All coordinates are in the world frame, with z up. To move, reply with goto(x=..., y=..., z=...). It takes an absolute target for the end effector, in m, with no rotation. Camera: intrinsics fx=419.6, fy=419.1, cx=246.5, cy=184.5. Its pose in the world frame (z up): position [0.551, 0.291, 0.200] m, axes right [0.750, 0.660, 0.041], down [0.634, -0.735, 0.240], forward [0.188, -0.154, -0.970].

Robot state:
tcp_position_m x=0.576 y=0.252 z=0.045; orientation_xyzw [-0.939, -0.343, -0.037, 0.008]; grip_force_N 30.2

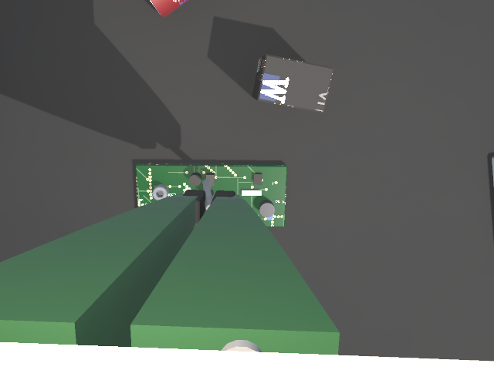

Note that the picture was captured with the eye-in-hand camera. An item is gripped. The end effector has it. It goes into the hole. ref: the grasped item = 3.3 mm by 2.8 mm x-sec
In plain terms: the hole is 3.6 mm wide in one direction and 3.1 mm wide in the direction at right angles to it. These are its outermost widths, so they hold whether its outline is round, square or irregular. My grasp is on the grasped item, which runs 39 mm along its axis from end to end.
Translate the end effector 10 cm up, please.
goto(x=0.576, y=0.252, z=0.145)
